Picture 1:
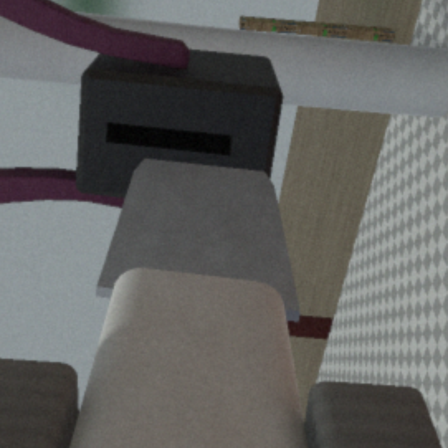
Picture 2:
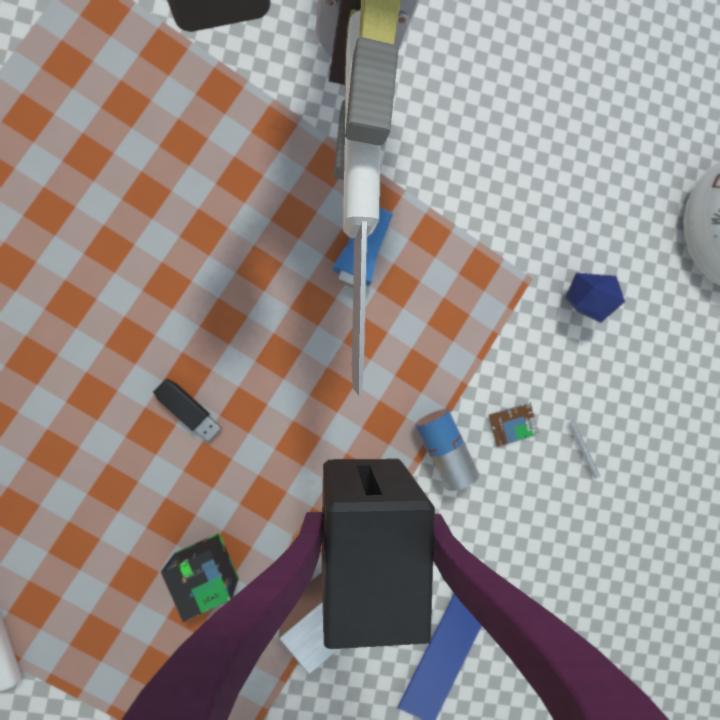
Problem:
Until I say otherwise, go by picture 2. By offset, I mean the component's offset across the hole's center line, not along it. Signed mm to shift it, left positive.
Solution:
-4.2 mm

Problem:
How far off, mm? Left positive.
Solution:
4.2 mm

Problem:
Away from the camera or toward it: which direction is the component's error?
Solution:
Away from the camera.
